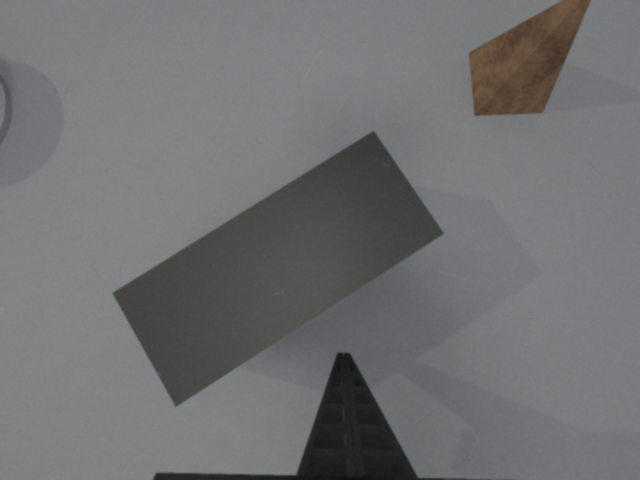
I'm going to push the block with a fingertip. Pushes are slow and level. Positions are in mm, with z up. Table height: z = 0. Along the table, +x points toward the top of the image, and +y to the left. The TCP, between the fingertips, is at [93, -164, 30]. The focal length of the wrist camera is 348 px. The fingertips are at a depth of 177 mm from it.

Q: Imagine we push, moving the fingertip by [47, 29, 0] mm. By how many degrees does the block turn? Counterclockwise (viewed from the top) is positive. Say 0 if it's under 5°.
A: 0

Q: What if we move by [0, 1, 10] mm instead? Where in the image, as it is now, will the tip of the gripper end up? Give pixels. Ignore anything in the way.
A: [342, 363]
